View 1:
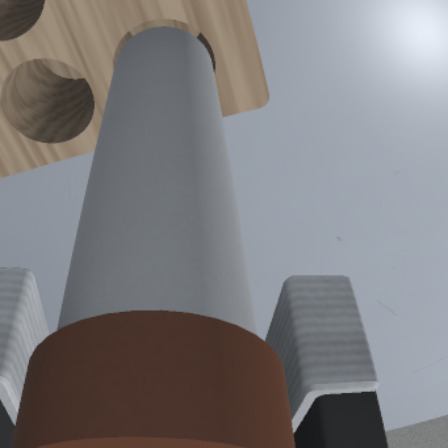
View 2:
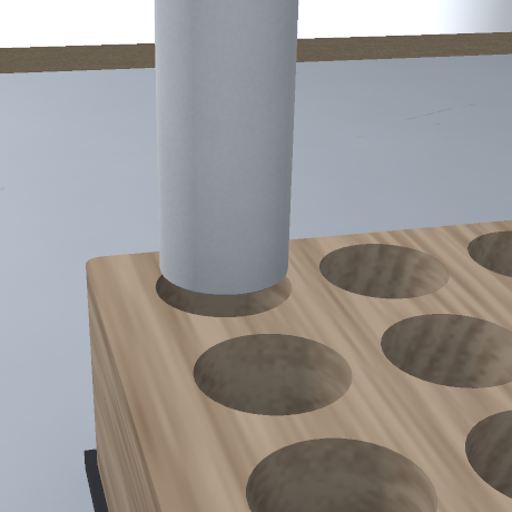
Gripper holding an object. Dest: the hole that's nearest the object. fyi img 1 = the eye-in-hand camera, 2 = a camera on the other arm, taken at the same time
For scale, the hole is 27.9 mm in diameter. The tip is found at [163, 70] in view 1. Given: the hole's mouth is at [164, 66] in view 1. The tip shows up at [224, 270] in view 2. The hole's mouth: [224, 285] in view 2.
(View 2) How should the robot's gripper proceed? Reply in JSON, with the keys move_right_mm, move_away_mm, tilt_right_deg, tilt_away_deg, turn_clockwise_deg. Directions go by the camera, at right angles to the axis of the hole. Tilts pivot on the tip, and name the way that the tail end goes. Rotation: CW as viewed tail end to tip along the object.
{"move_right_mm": 0.0, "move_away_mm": 0.4, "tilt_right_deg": 0, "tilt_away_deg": 0, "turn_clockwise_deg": 0}
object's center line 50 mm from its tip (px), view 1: [161, 180]
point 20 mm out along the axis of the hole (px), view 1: [163, 99]
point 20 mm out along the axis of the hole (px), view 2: [224, 194]
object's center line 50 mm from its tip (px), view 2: [226, 20]
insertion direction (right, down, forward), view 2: [-0.04, 0.89, 0.45]
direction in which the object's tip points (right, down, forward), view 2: [-0.04, 0.89, 0.45]
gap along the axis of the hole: 3.6 mm
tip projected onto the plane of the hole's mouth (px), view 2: [224, 286]
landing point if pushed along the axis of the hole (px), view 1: [164, 65]
